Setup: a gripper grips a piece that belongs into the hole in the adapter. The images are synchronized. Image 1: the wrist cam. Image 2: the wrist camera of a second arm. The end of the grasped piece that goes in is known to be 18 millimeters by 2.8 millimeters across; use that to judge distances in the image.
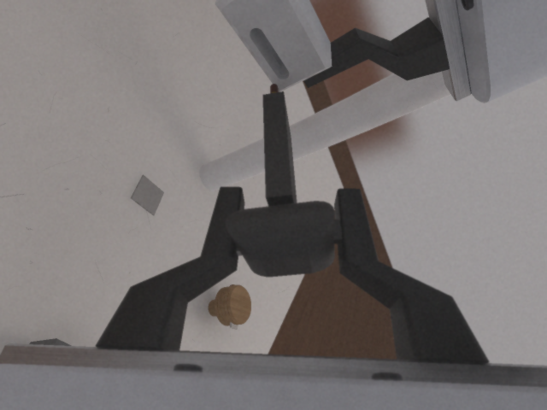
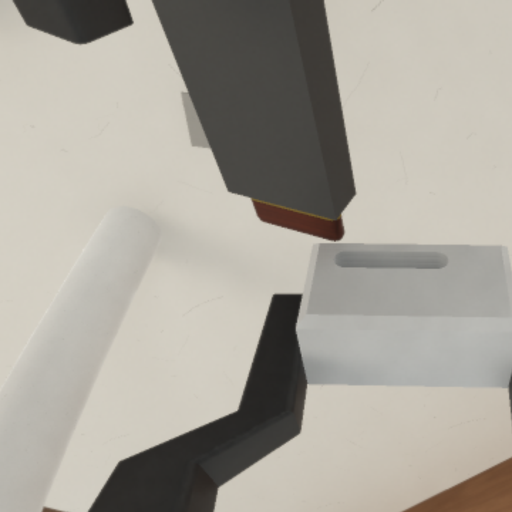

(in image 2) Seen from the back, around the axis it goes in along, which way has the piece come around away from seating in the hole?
Clockwise
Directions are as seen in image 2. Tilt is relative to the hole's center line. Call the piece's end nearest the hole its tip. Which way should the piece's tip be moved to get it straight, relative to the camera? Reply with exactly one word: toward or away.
toward
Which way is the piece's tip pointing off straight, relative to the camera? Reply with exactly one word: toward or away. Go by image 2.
away
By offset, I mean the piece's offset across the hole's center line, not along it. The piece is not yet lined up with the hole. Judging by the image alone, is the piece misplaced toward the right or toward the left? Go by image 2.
Toward the left
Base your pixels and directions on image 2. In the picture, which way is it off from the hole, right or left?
left
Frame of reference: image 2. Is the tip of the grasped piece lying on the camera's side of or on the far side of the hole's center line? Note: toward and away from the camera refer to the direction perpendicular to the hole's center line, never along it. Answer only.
Far side
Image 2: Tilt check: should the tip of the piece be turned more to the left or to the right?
left
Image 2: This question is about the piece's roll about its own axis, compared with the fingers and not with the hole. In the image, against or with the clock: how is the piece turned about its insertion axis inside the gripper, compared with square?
against the clock
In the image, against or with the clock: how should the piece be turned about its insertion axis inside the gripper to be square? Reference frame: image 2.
with the clock
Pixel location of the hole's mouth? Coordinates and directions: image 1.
(270, 55)
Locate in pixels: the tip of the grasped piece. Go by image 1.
(277, 103)
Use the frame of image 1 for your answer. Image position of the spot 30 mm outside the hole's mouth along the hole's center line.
(262, 120)
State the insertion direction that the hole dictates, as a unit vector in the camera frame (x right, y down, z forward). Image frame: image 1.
[0.07, -0.83, 0.55]
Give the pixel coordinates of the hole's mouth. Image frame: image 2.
(391, 259)
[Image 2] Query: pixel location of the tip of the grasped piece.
(300, 226)
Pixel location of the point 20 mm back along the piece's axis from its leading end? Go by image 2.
(271, 123)
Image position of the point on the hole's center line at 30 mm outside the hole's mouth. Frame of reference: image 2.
(388, 78)
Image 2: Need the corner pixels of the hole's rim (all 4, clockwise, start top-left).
(336, 250), (447, 252), (448, 268), (333, 267)
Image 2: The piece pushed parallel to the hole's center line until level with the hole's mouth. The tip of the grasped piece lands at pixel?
(301, 230)
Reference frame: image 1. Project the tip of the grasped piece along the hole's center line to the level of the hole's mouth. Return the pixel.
(277, 102)
